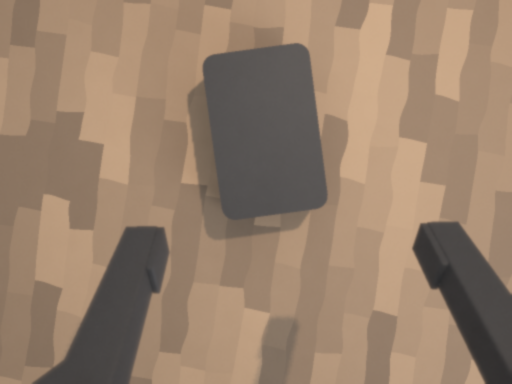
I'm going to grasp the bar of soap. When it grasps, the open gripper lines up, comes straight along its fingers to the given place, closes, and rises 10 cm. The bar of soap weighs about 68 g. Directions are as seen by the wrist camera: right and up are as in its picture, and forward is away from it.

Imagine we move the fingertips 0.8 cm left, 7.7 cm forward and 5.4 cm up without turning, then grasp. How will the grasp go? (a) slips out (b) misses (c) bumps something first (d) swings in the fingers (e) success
e

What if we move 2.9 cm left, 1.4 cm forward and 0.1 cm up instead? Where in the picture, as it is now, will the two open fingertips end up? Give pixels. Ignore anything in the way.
(88, 230) and (307, 227)

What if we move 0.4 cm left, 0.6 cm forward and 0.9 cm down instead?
(158, 267) and (392, 263)

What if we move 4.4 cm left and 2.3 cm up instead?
(12, 158) and (261, 154)

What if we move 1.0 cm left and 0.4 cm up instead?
(131, 224) and (378, 220)

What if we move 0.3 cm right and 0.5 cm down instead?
(176, 256) and (424, 252)

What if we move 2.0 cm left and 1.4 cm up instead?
(98, 190) and (346, 186)
